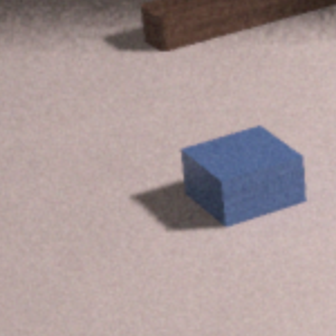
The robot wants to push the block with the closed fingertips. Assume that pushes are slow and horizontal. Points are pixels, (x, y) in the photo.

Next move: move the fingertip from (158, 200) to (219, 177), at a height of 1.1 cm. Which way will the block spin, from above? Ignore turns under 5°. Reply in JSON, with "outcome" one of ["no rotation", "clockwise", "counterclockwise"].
{"outcome": "no rotation"}
